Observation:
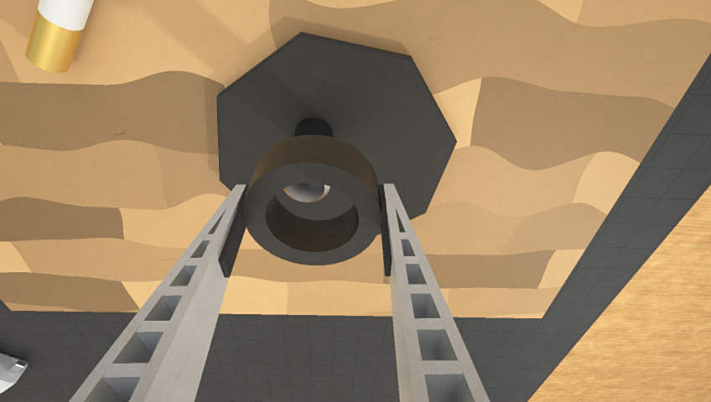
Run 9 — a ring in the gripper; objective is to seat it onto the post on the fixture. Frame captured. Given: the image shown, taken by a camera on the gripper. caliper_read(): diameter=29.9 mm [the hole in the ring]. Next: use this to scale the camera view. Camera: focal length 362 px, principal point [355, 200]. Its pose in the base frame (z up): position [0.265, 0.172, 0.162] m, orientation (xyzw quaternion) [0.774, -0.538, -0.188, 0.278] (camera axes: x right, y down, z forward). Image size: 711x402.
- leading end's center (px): [316, 189]
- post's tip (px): [305, 186]
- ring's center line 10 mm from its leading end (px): [314, 207]
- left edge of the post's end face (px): [285, 184]
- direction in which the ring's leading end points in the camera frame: [-0.01, -0.63, 0.77]
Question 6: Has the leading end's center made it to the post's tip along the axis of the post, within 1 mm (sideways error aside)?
no
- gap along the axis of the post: 11.0 mm
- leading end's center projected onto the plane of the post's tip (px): [318, 171]
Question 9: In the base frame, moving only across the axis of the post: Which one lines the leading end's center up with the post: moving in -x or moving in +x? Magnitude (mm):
8.7 mm -x
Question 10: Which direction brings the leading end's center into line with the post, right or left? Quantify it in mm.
4.1 mm left
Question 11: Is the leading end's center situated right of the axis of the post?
yes
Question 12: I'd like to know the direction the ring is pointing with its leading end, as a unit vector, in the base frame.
[0.00, 0.00, -1.00]
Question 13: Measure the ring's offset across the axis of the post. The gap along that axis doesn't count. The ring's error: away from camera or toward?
Toward the camera.
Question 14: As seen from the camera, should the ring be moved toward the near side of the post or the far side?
far
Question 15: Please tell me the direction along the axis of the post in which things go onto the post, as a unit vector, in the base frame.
[0.00, 0.00, -1.00]
